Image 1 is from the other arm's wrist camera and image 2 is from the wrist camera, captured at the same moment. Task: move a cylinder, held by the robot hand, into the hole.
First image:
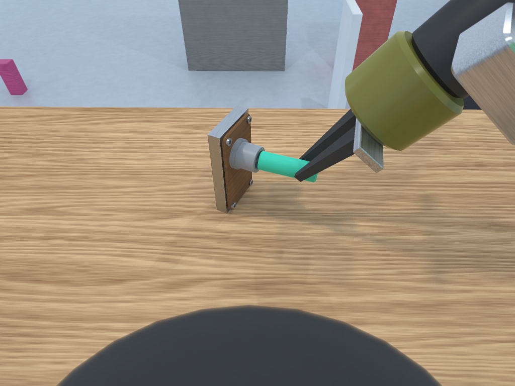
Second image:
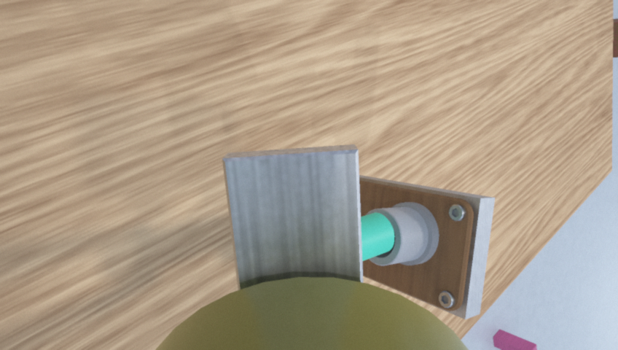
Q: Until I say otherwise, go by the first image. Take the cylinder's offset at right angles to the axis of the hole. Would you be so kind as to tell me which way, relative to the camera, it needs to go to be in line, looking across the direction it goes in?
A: Away from the camera
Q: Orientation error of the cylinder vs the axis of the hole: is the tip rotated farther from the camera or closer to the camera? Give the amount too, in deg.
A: 12.5° closer
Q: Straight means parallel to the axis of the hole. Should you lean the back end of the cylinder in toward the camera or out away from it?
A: toward
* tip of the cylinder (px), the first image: (259, 160)
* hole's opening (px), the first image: (259, 160)
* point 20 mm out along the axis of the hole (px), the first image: (280, 166)
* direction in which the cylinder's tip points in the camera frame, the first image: [-0.97, -0.23, 0.11]
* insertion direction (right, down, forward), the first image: [-0.90, -0.30, 0.32]
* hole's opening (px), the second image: (379, 237)
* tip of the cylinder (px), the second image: (382, 231)
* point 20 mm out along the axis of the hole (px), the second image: (344, 241)
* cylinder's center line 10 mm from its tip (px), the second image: (363, 237)
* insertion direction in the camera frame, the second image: [0.77, 0.00, 0.63]
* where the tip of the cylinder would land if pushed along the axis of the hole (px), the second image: (385, 231)
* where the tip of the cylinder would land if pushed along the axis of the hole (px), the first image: (257, 159)
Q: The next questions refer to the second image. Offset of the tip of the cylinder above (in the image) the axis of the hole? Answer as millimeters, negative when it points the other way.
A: 2.1
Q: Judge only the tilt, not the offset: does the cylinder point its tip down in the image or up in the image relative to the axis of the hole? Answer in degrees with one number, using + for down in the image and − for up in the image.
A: -9.6
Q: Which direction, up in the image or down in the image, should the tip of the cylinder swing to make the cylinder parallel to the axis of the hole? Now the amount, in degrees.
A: 9.6° down
